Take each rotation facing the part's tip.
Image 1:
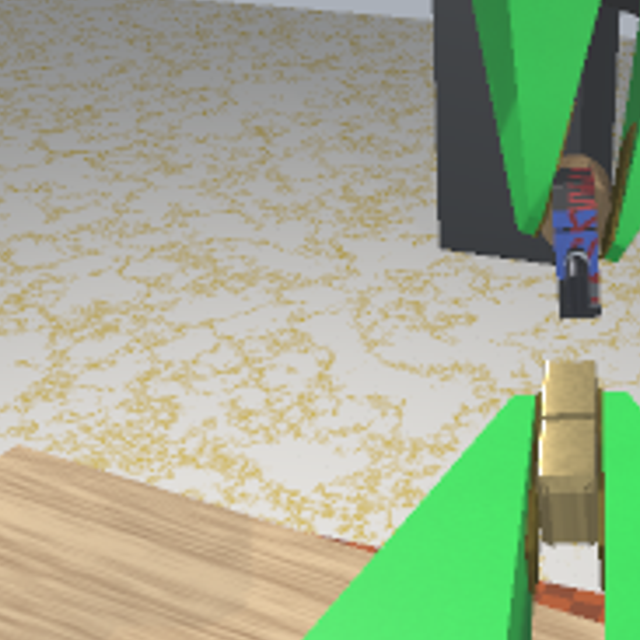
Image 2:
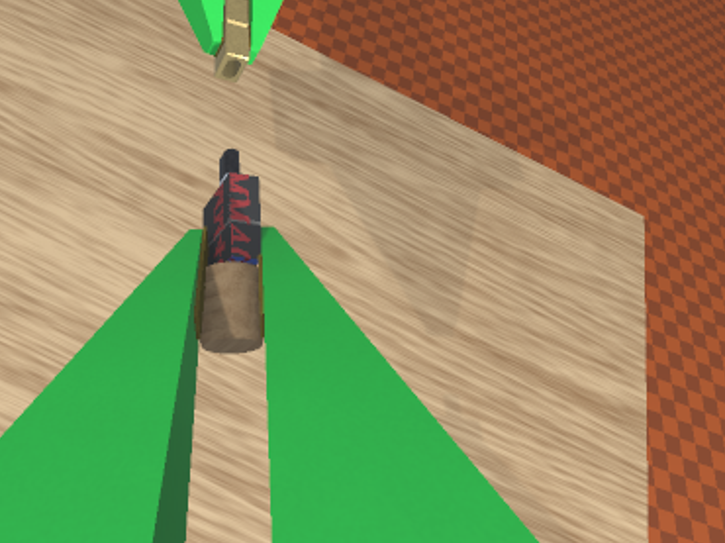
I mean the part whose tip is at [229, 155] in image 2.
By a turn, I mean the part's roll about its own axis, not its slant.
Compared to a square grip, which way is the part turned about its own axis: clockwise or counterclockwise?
Counterclockwise
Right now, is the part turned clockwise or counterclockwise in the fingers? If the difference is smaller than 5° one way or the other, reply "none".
Counterclockwise
